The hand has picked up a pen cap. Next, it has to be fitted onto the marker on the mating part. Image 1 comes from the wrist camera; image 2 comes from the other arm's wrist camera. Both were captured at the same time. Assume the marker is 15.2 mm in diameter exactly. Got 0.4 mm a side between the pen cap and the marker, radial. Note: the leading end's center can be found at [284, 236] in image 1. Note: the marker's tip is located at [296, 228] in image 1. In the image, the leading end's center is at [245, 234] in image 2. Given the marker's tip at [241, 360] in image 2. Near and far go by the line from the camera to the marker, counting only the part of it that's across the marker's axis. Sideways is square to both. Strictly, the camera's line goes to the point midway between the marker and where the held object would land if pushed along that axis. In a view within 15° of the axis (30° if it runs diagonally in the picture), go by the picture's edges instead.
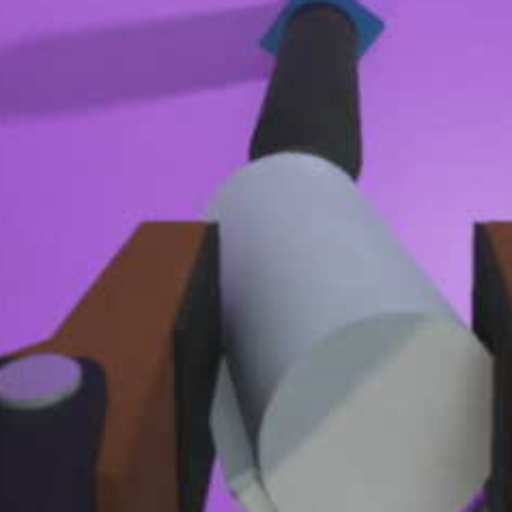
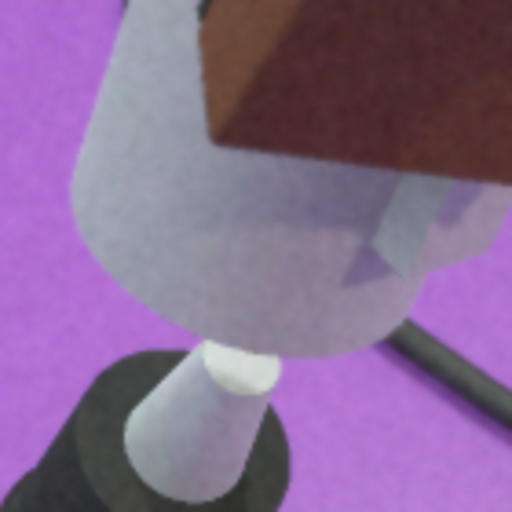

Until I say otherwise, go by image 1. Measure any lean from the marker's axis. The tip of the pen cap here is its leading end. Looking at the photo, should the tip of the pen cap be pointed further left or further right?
It should be pointed further right.
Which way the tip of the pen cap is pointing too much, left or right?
It points too much to the left.
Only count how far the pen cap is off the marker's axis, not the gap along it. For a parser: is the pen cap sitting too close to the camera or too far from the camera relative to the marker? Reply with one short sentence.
It is too close to the camera.
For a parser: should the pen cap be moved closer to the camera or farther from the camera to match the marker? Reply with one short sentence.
It should be moved farther from the camera.
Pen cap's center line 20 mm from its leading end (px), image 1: [330, 324]
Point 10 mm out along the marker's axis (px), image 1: [292, 263]
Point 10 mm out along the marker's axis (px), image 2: [304, 265]
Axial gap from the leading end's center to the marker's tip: 13.0 mm
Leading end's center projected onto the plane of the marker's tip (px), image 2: [168, 361]
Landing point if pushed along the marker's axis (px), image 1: [291, 193]
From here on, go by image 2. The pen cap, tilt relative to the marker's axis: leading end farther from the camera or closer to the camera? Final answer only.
Closer
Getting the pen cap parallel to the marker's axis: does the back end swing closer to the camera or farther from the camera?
Closer
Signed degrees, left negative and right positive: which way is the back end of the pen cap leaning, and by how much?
-7°
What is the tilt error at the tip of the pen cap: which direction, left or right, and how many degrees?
Right, 7°
